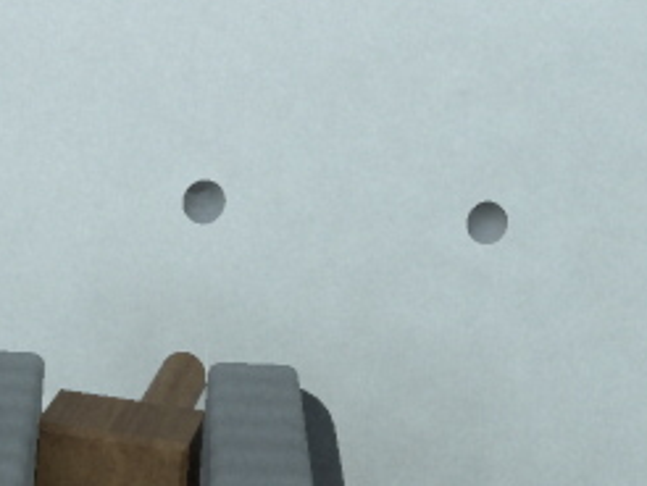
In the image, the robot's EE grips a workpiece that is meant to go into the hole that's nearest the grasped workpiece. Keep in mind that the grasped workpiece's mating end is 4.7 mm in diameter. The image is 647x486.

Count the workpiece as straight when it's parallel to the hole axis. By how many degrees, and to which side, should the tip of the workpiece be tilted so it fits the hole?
15° to the left
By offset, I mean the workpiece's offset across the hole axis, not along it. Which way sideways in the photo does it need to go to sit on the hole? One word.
right
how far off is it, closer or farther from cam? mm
farther, 4.9 mm
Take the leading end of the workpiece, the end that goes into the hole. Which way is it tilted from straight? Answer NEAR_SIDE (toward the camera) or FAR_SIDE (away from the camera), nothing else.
FAR_SIDE
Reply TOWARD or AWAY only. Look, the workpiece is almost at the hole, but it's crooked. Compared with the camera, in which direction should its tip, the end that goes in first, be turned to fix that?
TOWARD
